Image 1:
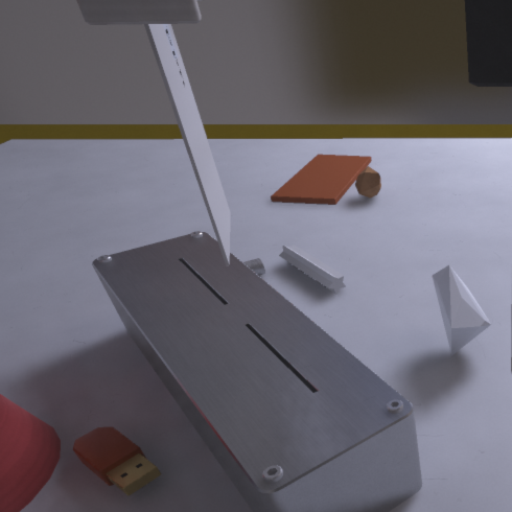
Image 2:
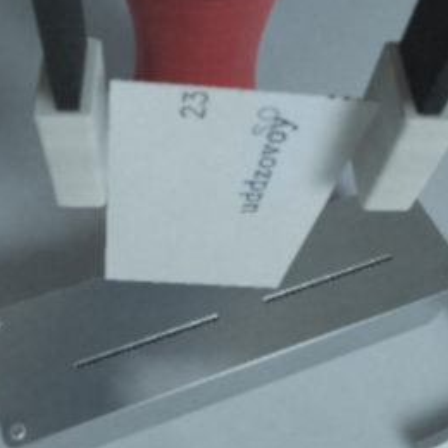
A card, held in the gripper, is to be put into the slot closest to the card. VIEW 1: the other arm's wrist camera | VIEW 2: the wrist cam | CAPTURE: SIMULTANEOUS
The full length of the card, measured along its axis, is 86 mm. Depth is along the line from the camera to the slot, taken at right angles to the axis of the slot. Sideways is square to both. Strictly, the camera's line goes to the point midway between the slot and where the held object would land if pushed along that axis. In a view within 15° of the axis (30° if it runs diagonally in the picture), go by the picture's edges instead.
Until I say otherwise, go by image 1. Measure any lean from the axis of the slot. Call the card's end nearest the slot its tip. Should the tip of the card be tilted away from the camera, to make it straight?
Yes
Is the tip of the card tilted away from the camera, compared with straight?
No
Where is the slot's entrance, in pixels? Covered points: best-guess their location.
x=278, y=354
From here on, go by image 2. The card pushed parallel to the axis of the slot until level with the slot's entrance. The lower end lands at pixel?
x=187, y=329
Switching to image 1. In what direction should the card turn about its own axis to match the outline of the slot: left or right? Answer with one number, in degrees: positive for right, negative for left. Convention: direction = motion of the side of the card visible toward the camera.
21
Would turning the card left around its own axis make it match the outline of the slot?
No
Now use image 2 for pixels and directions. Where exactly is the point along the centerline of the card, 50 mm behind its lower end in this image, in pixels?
x=218, y=193
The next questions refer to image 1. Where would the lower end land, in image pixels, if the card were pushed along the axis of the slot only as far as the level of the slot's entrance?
x=261, y=336
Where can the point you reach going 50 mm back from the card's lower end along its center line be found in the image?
x=170, y=58
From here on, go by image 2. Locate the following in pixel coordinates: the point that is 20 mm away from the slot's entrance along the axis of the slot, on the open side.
x=147, y=320
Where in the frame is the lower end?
x=192, y=282
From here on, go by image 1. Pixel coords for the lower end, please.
x=228, y=236
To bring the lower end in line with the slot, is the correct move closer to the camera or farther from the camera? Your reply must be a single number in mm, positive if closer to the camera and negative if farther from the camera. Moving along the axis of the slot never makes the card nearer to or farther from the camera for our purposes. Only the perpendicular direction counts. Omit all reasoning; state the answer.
15
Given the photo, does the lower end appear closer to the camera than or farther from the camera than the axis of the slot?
Farther
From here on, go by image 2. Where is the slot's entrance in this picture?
x=148, y=341
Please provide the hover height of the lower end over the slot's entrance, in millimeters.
40 mm
